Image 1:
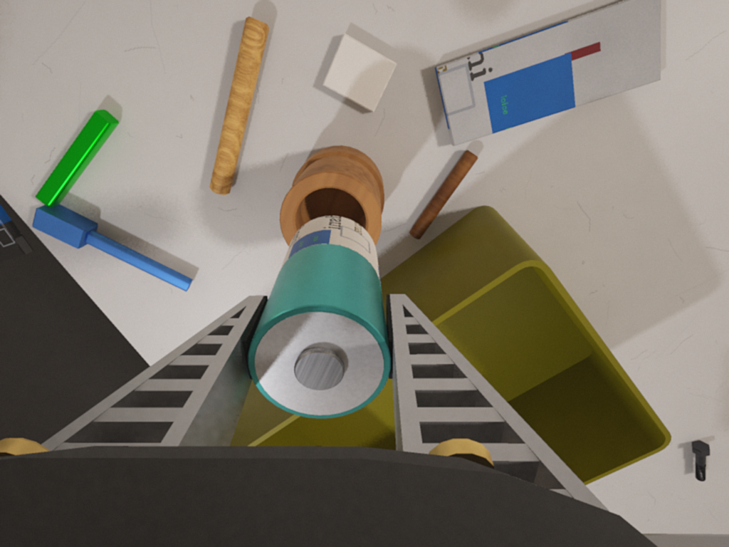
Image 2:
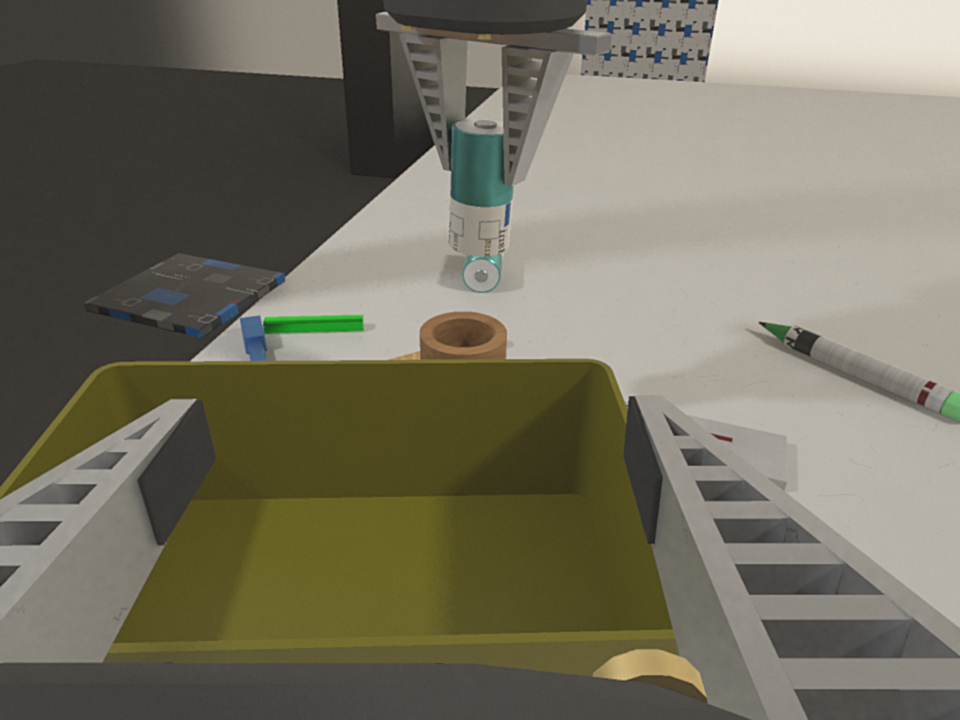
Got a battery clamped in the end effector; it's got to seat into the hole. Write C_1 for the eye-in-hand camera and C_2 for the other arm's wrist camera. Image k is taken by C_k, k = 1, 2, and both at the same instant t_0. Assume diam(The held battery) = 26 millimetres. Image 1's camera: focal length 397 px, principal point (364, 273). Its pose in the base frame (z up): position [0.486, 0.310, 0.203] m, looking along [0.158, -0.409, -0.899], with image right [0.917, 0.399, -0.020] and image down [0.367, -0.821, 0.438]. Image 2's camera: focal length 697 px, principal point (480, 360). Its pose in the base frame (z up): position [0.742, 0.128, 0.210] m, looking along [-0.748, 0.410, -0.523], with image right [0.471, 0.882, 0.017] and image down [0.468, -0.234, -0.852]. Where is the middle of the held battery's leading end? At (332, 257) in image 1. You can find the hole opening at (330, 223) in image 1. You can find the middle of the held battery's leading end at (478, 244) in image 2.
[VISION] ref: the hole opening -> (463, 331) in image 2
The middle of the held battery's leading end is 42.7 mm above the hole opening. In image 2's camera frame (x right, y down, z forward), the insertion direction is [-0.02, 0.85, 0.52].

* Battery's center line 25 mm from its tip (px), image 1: (327, 299)
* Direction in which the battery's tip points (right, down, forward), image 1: [-0.02, -0.43, 0.90]
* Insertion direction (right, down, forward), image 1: [0.02, -0.44, 0.90]
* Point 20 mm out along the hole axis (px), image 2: (463, 292)
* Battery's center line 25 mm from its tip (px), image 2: (481, 188)
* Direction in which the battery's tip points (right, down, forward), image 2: [-0.05, 0.84, 0.54]
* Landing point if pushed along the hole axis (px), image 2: (477, 331)
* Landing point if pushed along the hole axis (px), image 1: (342, 213)
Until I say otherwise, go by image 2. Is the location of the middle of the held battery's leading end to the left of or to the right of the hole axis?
Right
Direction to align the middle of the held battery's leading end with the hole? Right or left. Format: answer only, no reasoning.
Left
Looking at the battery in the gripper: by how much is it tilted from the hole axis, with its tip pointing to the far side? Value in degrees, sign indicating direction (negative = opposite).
1
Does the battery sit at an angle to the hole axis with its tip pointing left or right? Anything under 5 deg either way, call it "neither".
neither
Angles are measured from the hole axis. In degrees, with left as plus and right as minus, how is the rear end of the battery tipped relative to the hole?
-2°
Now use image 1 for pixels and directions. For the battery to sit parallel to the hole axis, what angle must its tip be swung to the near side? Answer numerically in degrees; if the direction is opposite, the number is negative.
1
